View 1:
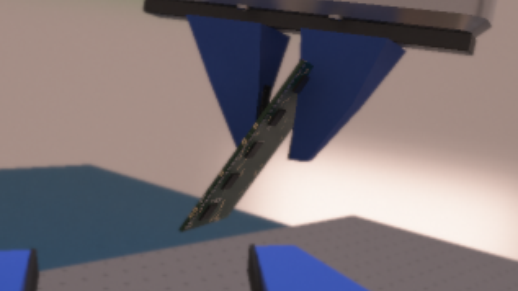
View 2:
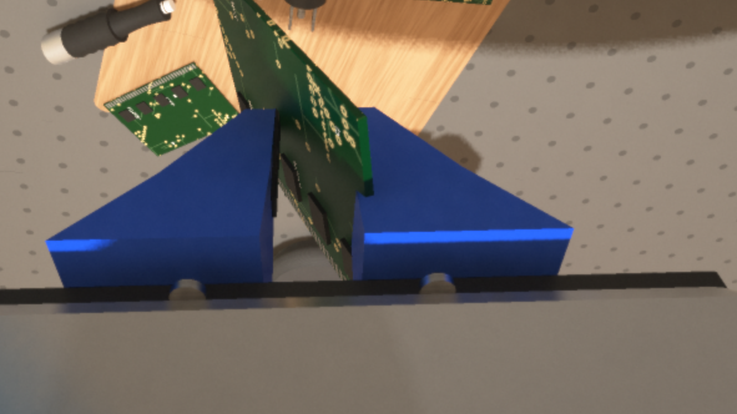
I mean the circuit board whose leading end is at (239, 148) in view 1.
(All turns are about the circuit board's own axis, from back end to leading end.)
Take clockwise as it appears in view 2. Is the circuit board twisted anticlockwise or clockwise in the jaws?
Anticlockwise
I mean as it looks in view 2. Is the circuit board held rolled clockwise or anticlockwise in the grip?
Anticlockwise
